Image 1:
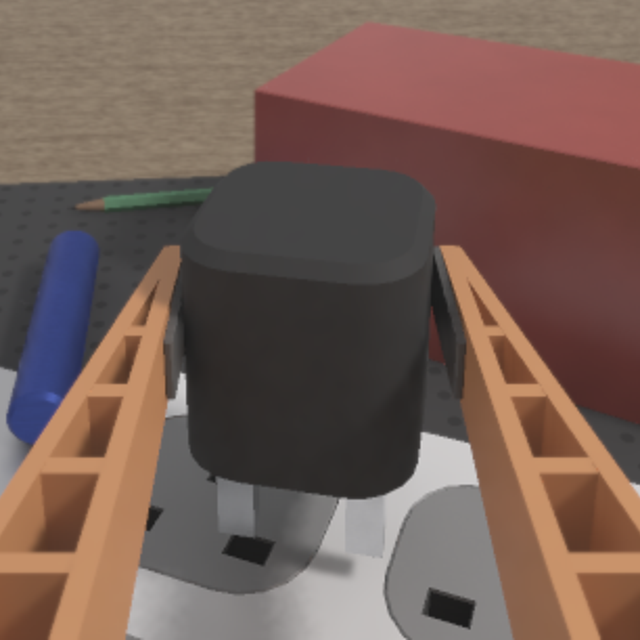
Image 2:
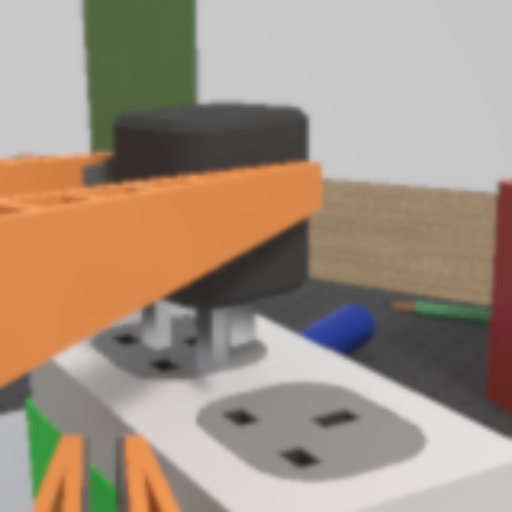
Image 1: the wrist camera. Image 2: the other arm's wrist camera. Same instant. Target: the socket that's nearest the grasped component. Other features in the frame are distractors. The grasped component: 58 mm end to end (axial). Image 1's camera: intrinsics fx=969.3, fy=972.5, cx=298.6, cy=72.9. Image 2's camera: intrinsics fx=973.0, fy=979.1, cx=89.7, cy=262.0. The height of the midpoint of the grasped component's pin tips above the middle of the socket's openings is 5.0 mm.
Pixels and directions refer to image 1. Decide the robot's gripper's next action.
Turn the grasped component 8.1° clockwise, as seen from its upper end. Move the grasped component 18.0 mm left and 6.9 mm away from the camera. Then guide it straight in.
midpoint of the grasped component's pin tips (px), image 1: x=311, y=498
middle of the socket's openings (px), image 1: x=214, y=493
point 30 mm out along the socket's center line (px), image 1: x=211, y=358
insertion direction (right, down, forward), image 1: [-0.01, 0.94, 0.33]
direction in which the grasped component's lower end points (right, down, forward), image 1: [0.00, 0.95, 0.31]
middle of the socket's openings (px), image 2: x=177, y=345
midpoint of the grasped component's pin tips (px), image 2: x=214, y=349
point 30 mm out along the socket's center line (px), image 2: x=172, y=234
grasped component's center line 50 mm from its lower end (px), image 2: x=209, y=145
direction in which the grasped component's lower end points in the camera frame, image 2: [0.05, 0.97, 0.24]
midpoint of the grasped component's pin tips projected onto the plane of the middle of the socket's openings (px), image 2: x=214, y=368
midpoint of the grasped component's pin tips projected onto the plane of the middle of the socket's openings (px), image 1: x=311, y=520
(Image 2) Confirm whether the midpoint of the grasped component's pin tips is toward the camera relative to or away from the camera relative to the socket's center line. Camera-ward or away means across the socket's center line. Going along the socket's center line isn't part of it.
toward
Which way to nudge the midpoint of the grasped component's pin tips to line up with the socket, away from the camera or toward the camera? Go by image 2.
away
